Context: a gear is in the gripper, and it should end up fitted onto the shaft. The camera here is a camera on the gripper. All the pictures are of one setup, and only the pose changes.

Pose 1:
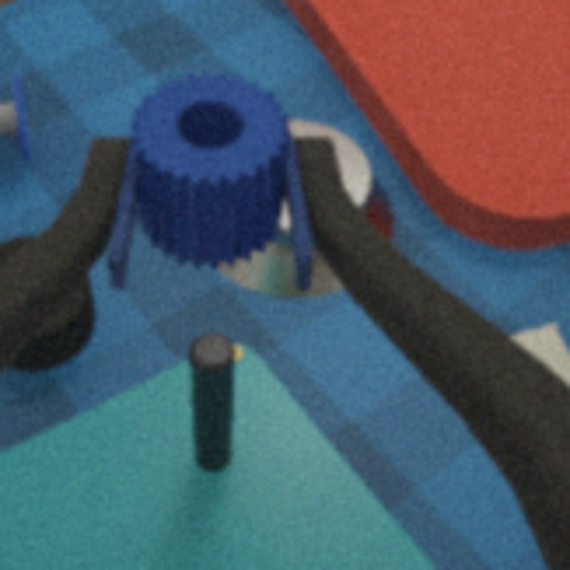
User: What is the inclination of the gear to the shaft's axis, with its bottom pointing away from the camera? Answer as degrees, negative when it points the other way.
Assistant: 0.0

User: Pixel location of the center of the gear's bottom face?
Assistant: (210,211)

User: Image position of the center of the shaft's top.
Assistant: (212,349)

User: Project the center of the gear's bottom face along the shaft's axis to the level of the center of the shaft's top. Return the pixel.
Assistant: (212,349)

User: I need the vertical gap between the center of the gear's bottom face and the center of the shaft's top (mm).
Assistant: 43 mm

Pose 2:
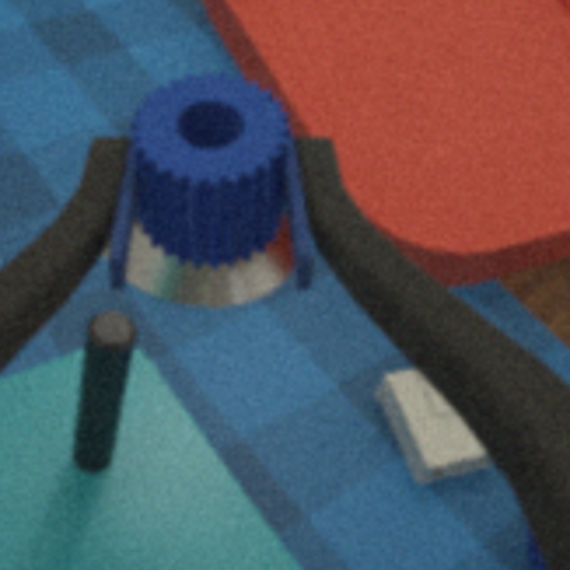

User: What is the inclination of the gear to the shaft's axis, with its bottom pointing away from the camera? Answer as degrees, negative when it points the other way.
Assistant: 4.8

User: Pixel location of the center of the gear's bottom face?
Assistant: (210,211)

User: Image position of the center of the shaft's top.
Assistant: (112,327)

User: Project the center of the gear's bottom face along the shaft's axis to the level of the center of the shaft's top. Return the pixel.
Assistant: (185,315)

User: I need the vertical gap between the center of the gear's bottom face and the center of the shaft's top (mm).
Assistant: 28 mm

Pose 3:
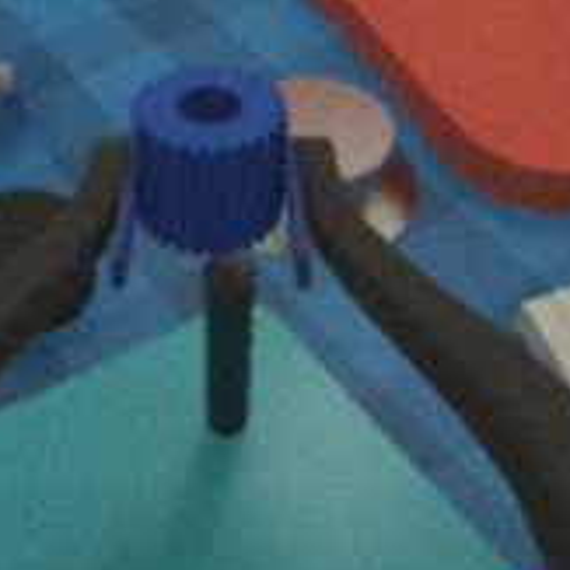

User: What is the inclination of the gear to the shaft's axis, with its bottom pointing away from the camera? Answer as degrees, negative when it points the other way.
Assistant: -5.0

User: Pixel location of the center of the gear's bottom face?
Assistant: (209,208)

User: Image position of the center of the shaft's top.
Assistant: (229,267)

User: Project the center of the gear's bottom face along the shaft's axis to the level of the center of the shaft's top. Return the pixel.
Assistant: (209,266)

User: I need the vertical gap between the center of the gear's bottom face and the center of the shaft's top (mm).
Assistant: 14 mm

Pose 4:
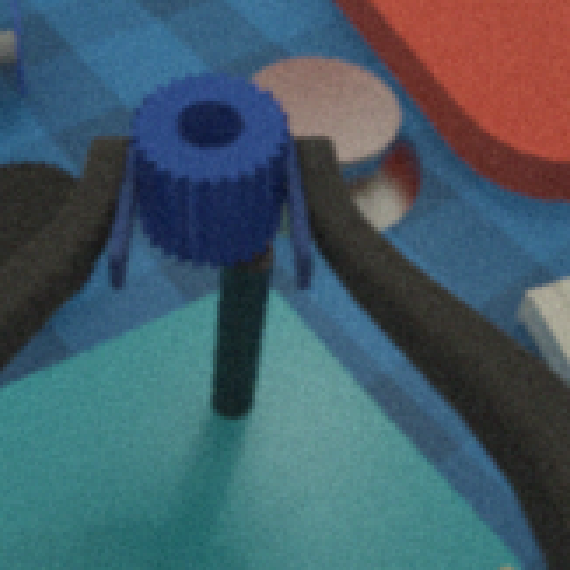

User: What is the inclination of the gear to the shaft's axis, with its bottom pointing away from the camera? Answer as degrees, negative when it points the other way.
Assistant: 3.2

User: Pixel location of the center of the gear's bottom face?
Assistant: (210,211)

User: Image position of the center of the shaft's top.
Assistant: (248,248)

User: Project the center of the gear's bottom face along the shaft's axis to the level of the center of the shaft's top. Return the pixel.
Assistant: (208,244)

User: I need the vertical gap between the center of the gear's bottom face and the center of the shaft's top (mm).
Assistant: 8 mm

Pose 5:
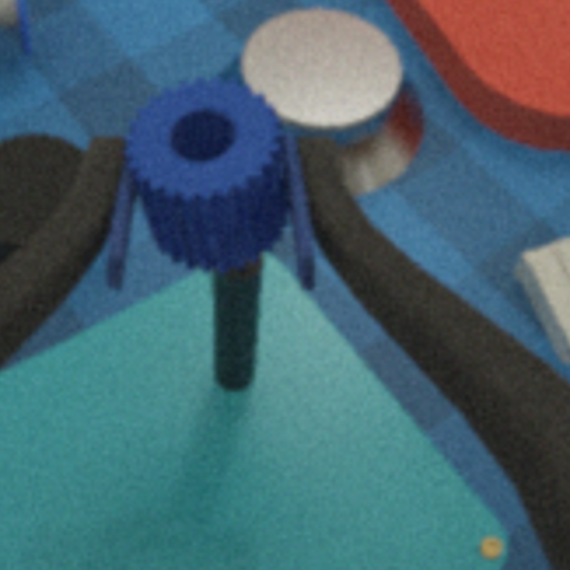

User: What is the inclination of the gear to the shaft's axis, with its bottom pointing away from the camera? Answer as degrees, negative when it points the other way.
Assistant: -0.2

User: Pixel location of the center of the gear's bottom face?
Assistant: (219,212)

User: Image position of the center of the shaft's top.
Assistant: (238,254)

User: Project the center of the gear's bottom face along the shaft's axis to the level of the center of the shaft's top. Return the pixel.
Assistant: (219,254)

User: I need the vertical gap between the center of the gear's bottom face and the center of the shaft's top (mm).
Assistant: 13 mm

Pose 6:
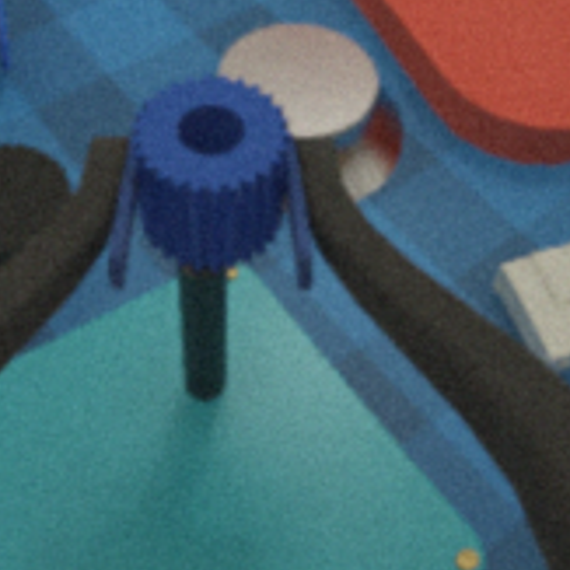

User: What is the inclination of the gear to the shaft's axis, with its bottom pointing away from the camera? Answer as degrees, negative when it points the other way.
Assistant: 0.0

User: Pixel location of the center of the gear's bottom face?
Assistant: (211,212)

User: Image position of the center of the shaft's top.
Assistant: (202,253)

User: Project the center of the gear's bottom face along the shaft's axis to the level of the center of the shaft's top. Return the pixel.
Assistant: (211,252)

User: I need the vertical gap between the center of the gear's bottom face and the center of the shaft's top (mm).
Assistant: 11 mm

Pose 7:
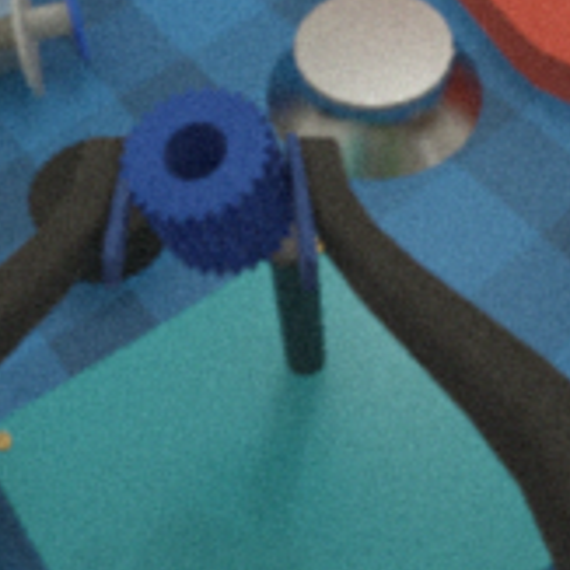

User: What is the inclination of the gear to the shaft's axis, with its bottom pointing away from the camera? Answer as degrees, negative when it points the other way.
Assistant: 4.7

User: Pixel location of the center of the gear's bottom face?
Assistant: (230,212)

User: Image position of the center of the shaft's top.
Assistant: (291,241)

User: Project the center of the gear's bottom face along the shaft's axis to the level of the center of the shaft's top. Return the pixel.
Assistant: (239,255)

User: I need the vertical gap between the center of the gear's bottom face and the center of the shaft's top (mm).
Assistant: 14 mm

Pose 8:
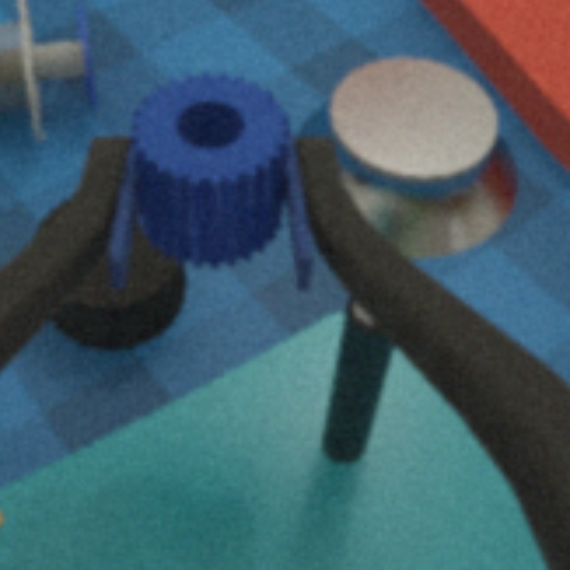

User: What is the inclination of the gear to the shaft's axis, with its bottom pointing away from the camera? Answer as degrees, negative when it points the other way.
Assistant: 0.0

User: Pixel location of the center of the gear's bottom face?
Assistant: (210,211)

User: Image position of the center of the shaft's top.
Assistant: (375,305)

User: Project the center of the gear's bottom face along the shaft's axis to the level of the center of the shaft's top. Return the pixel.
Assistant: (211,225)

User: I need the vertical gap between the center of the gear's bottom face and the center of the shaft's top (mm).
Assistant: 3 mm
